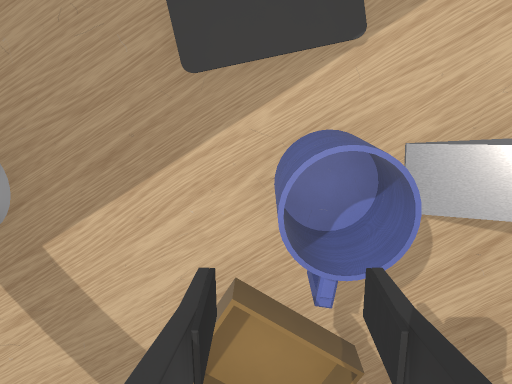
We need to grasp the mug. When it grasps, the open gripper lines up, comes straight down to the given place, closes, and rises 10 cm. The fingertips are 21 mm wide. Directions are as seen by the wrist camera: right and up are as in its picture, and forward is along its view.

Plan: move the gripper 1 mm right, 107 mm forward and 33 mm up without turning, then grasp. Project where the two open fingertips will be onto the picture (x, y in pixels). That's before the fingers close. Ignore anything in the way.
[234, 202] and [322, 202]

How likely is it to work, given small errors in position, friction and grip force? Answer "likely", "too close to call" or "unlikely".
likely
